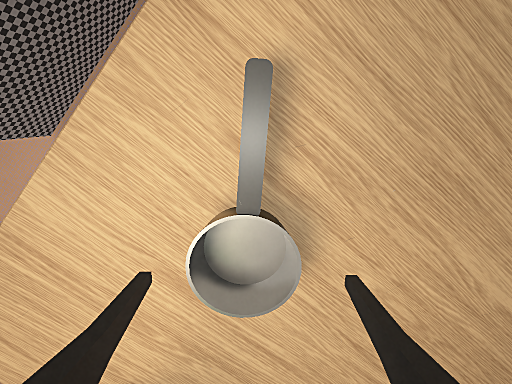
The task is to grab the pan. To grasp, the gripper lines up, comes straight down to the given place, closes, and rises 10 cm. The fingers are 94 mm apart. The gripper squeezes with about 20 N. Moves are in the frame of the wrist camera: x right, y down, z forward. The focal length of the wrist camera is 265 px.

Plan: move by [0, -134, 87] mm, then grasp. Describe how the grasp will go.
It swings in the fingers, since they grip too far from its center of mass.

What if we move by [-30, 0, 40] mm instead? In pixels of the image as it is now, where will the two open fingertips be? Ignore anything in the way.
[129, 256] and [277, 258]

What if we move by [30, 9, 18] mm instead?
[219, 281] and [387, 284]

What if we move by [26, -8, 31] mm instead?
[215, 246] and [371, 249]

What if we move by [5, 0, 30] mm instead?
[180, 260] and [336, 263]

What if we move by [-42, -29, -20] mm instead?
[30, 219] and [260, 224]

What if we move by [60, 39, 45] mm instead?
[270, 313] and [412, 315]

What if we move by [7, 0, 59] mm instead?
[194, 249] and [327, 252]
